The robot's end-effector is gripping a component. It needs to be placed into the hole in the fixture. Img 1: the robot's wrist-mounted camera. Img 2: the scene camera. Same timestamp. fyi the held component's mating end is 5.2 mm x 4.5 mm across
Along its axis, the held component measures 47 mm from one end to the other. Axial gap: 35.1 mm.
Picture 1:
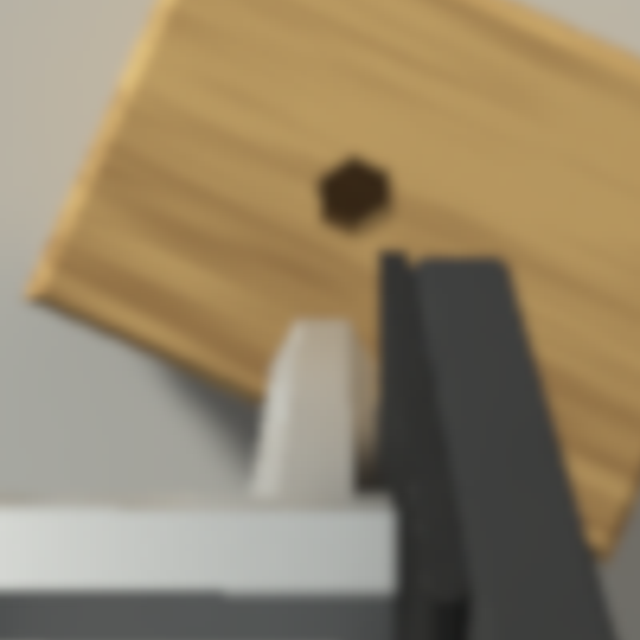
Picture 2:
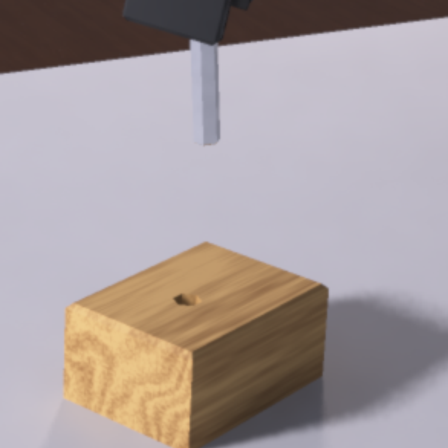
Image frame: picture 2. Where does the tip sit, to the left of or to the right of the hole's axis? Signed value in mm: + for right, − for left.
2

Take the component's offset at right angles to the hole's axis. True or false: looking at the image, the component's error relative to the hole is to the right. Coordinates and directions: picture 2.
True

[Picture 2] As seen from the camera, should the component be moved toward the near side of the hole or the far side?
far

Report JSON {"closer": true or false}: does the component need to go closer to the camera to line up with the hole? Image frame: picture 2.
{"closer": false}

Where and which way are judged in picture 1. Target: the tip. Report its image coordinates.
(323, 362)

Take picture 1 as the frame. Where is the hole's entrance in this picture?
(356, 197)

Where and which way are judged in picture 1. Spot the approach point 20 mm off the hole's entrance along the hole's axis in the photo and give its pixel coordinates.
(370, 250)

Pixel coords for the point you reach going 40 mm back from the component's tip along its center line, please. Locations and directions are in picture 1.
(316, 539)

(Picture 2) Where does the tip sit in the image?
(207, 141)

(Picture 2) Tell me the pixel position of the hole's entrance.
(187, 299)

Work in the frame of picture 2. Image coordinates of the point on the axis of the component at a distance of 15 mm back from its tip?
(204, 66)

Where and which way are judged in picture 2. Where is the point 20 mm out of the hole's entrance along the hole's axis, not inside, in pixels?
(191, 206)

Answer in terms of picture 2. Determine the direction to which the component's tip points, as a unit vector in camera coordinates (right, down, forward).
[0.05, 0.93, 0.36]

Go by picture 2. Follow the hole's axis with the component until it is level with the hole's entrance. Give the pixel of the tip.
(199, 309)

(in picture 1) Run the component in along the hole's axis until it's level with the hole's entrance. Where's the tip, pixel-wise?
(308, 246)

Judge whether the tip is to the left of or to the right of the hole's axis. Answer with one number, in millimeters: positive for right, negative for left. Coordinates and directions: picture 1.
-3
